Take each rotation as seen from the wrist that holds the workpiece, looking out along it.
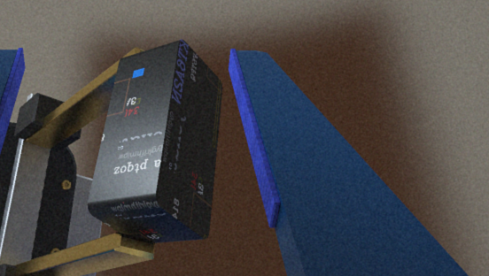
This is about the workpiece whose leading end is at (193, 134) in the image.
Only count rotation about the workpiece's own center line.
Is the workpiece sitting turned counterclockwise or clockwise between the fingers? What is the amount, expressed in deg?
7.0° counterclockwise
